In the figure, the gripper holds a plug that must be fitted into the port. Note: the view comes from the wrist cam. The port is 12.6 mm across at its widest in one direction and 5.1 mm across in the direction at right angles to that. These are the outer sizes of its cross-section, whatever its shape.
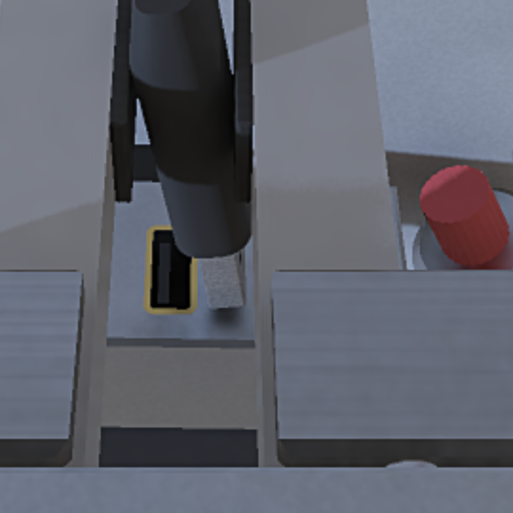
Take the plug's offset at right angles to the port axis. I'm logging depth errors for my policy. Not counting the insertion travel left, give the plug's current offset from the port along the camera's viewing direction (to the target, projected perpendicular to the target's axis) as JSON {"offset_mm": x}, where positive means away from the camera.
{"offset_mm": -1.4}

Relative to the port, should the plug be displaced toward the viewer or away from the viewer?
Away from the viewer

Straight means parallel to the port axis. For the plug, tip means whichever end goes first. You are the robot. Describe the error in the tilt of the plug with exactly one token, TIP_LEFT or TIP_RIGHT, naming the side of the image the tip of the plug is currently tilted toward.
TIP_RIGHT

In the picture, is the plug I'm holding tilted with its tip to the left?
No

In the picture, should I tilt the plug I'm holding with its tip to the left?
Yes

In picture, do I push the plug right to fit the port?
No
